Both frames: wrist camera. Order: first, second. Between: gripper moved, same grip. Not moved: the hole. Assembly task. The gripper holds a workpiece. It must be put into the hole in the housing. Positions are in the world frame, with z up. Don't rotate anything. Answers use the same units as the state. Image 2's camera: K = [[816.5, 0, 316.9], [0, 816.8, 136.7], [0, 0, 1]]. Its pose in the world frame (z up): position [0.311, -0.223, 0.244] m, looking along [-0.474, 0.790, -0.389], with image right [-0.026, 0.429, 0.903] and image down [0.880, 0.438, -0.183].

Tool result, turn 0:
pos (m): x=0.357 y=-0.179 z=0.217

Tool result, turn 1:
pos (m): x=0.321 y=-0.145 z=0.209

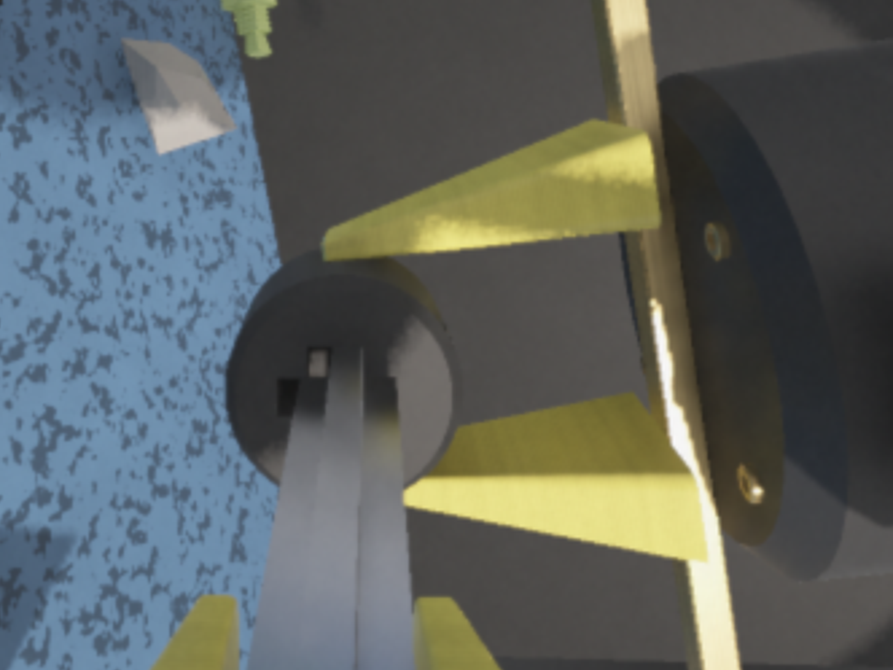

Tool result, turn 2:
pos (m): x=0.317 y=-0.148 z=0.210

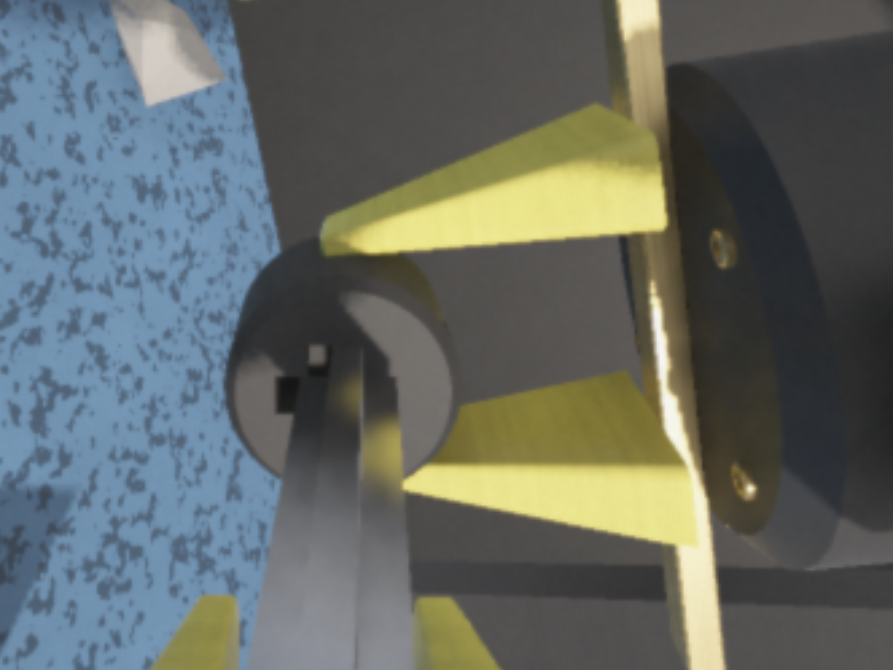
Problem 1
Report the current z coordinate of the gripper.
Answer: 0.210
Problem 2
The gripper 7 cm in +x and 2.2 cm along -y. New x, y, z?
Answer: x=0.387 y=-0.170 z=0.210
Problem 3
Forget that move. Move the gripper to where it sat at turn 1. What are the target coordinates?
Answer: x=0.321 y=-0.145 z=0.209
